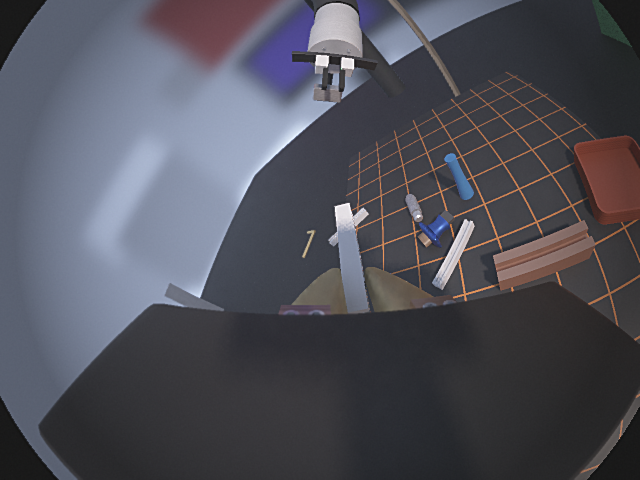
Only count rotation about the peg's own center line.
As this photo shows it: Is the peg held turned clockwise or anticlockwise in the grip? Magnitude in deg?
Anticlockwise, 16°
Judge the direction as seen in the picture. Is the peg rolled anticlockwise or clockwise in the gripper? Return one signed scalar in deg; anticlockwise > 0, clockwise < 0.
16
